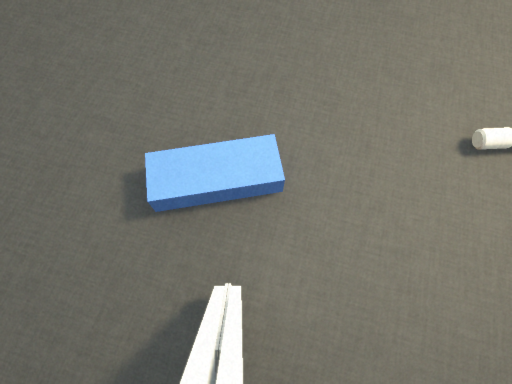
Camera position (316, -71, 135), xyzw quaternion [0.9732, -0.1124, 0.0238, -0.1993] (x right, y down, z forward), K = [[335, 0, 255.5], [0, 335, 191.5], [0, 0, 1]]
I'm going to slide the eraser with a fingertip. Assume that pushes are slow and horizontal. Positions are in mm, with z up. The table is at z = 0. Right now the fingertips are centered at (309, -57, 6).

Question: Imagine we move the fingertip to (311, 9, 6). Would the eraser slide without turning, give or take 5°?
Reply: No
